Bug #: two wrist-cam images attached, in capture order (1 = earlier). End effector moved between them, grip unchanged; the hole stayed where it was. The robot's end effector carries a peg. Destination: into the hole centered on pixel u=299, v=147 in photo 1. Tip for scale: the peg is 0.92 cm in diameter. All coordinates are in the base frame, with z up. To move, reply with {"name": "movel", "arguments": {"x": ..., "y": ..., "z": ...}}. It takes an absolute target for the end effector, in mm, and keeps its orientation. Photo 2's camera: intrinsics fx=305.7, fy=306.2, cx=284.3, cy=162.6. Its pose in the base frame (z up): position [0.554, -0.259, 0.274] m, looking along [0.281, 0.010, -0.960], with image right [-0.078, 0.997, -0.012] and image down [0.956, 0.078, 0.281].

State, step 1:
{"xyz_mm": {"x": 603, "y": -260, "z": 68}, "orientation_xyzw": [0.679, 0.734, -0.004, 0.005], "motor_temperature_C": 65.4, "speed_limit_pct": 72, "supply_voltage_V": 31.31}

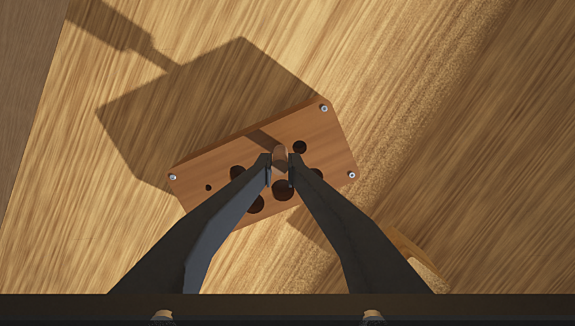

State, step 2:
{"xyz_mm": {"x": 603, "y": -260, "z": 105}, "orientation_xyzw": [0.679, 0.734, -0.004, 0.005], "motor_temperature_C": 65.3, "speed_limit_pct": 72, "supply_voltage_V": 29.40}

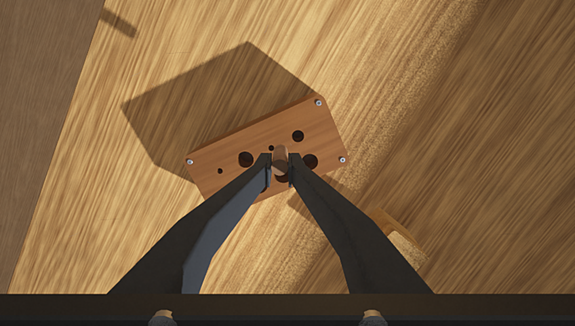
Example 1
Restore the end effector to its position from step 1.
{"name": "movel", "arguments": {"x": 603, "y": -260, "z": 68}}
